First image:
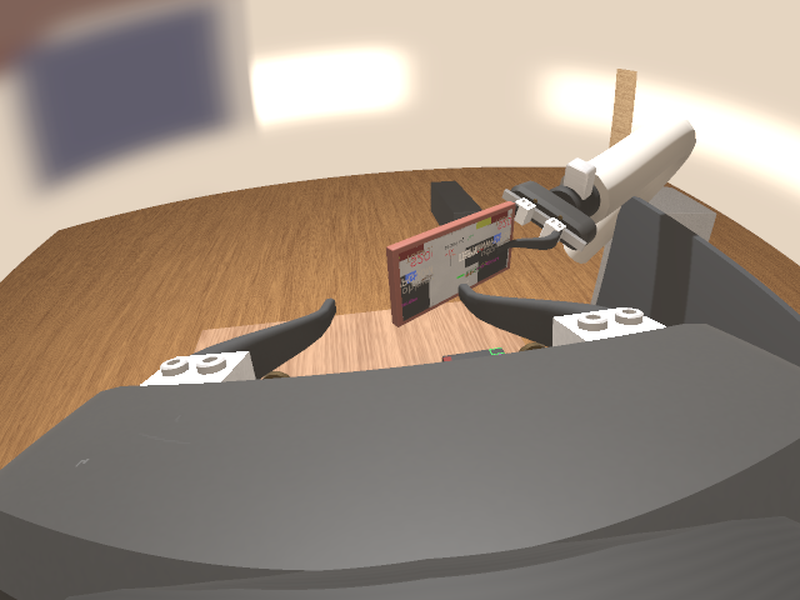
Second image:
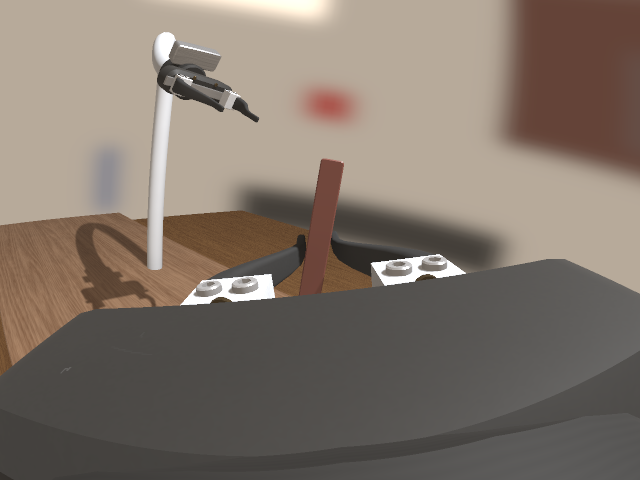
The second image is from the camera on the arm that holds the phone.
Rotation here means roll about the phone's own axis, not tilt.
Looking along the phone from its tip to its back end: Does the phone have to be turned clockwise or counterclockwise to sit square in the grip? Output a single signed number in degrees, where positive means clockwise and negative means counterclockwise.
16
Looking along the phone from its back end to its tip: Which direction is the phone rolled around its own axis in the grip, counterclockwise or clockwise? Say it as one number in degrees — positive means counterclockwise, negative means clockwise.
-16
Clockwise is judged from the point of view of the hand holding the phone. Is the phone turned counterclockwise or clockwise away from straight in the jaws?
clockwise
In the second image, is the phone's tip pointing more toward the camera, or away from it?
away
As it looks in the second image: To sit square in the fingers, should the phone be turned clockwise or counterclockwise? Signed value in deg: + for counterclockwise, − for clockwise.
16
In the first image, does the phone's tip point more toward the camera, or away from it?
toward
